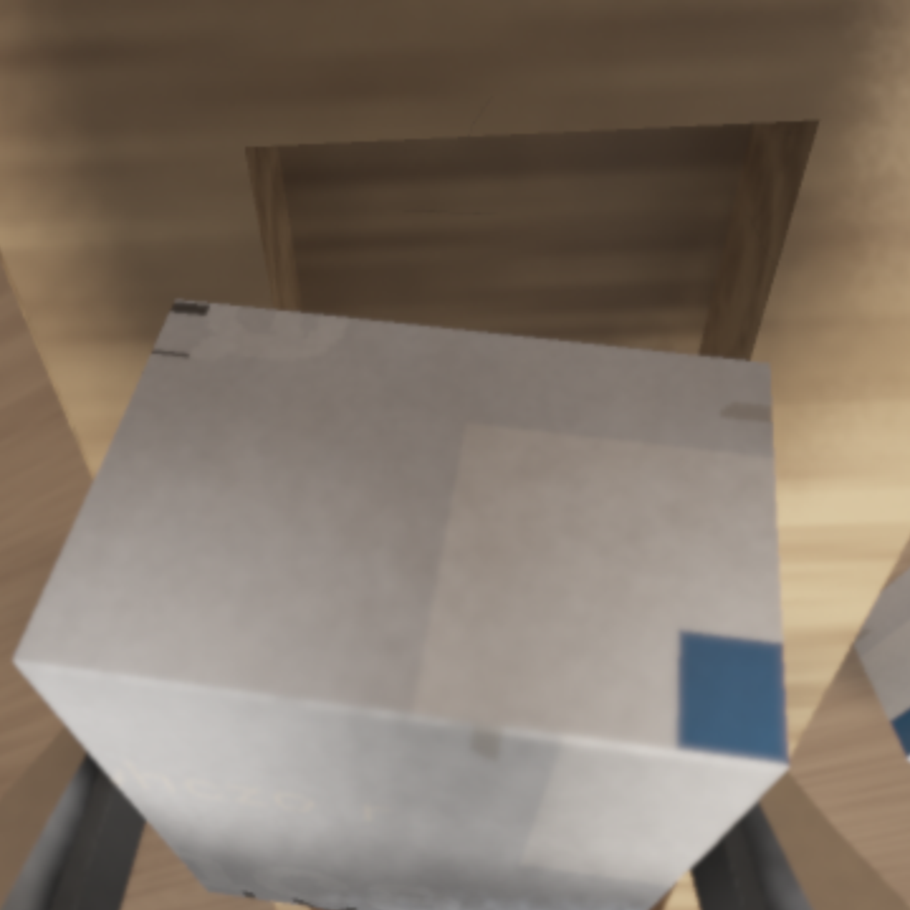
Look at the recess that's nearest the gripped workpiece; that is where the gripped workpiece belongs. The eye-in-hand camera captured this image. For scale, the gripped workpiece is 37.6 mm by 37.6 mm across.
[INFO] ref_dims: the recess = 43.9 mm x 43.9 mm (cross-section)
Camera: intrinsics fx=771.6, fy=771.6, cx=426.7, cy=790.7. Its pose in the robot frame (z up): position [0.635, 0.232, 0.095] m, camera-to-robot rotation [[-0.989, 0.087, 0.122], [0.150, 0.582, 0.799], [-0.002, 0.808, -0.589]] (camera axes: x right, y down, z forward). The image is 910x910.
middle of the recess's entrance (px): (513, 415)
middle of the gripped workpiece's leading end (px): (454, 540)
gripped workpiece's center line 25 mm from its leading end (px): (407, 807)
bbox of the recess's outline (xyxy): [244, 119, 819, 596]
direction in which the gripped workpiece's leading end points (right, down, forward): [0.15, -0.90, 0.41]
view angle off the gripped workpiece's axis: 48°
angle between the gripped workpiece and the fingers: 16°
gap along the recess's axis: 19.7 mm
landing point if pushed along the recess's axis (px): (451, 419)
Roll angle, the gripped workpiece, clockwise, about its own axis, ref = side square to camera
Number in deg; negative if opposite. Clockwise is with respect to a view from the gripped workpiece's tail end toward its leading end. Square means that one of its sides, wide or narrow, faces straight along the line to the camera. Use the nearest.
-5
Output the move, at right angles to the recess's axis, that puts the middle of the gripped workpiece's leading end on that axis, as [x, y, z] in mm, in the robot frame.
[-6.2, 0.5, 0.0]
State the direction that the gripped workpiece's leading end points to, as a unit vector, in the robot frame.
[-0.18, -0.17, -0.97]
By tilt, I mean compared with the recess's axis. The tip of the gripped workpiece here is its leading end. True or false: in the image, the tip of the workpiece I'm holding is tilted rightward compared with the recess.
True
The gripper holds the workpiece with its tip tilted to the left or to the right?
The tip is tilted to the right.
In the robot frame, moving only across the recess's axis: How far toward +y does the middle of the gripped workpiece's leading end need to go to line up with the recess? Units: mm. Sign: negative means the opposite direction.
0.5
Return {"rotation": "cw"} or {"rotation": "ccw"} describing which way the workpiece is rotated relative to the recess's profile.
{"rotation": "cw"}
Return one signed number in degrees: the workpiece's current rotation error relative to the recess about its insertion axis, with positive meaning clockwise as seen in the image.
3
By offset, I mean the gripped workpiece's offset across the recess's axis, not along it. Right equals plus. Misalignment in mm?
-6.2 mm
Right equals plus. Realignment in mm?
6.2 mm
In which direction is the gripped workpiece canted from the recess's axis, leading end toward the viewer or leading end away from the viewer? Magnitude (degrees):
toward, 10°
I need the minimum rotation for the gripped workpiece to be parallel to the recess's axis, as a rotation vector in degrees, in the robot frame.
[10, -10, 0]
